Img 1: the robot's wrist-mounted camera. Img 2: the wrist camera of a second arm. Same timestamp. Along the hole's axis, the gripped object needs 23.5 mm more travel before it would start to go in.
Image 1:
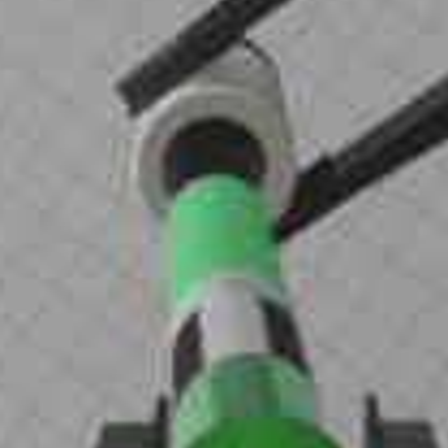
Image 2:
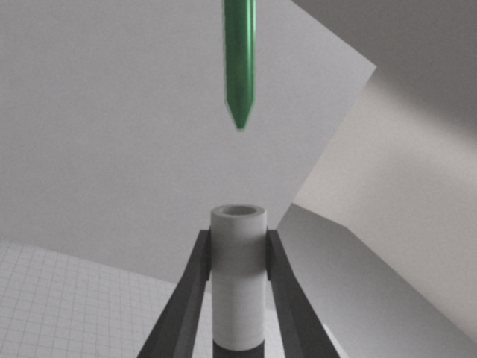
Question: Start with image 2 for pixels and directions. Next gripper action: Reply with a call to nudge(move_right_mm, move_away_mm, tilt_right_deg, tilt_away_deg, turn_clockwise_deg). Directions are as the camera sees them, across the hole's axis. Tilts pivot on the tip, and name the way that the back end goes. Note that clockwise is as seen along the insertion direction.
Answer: nudge(-0.6, 0.4, 1, 1, 0)
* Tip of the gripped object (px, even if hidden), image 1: (214,208)
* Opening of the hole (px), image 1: (215,169)
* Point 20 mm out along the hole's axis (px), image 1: (215,208)
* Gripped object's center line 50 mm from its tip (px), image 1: (238,354)
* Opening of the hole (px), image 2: (238,210)
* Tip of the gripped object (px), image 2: (240,131)
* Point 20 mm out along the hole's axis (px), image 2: (238,143)
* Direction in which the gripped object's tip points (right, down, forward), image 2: [0.02, 0.98, 0.20]
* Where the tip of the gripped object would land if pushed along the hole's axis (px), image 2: (240,210)
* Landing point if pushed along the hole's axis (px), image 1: (214,162)
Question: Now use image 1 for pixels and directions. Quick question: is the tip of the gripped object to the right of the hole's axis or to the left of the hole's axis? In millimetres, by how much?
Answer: Left, 0.1 mm
